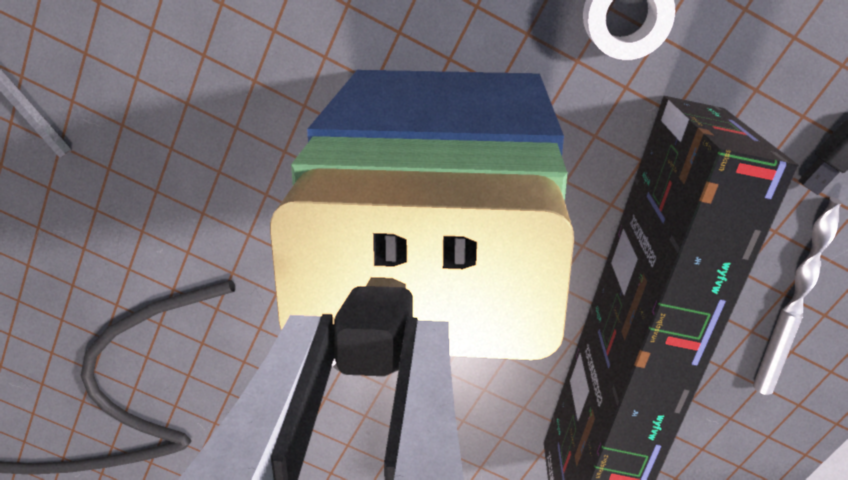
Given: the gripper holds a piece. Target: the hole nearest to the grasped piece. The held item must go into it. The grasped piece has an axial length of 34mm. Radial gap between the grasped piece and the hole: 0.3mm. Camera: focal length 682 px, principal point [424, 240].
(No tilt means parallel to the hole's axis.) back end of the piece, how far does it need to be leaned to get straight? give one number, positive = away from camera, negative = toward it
+14°
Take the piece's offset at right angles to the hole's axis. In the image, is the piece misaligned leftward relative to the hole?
No
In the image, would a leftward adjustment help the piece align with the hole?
Yes
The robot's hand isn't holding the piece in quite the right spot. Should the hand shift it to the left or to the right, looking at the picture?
It should shift it to the left.
